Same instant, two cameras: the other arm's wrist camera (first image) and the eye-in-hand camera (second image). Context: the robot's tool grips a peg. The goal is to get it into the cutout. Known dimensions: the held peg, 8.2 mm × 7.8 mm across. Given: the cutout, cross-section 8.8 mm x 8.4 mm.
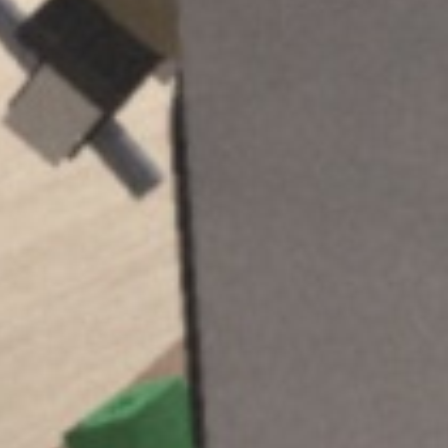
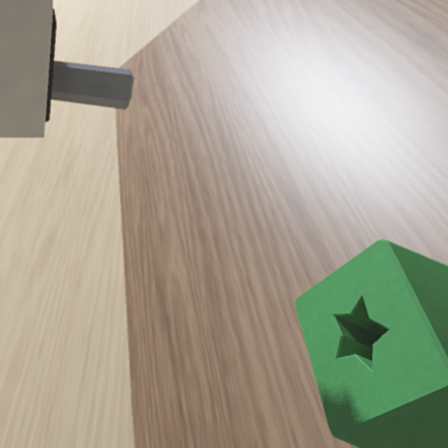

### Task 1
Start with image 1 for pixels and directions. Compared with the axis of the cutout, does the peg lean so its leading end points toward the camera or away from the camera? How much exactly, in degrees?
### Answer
toward, 11°

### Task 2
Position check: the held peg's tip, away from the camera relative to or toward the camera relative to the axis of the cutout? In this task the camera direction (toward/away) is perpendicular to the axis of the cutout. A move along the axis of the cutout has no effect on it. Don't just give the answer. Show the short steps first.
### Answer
Image 1: leading end at (151, 190), cutout at (120, 404)
Image 2: leading end at (131, 89), cutout at (357, 333)
Let g be the gap along the axis, d the offset away from image 1's camera, and s the offset to the right in image 1
s ≈ 25.2 mm
In image 1 it looks 36.4 mm out along the axis: 0.98 g + 0.18 d - 0.01 s = 36.4
In image 2 it looks 41.2 mm out along the axis: 0.76 g + 0.65 d - 0.03 s = 41.2
Solving: g = 32.5 mm, d = 26.5 mm
Answer: away

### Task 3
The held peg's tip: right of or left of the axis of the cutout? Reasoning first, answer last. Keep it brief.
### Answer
Leading end at (151, 190), cutout at (120, 404)
Gap along the axis ≈ 32.4 mm
Pushed straight in, it lands at (221, 327)
Its miss has a component of 124.8 px right
Scale that way ≈ 4.95 px/mm
Offset = 124.8 / 4.95 = 25.2 mm
Answer: right

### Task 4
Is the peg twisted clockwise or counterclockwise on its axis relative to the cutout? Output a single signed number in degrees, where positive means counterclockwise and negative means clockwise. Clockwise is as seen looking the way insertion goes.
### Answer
+2
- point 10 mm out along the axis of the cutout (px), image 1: (96, 359)
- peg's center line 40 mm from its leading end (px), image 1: (25, 44)
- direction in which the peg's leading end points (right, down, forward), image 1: [0.65, 0.76, 0.03]
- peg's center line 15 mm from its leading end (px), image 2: (55, 79)
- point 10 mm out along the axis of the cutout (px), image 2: (286, 303)
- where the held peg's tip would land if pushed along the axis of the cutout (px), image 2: (284, 153)

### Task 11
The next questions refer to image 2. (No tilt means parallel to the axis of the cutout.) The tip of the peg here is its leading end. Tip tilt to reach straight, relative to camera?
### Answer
9° away from the camera.

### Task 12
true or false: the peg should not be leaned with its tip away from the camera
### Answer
false
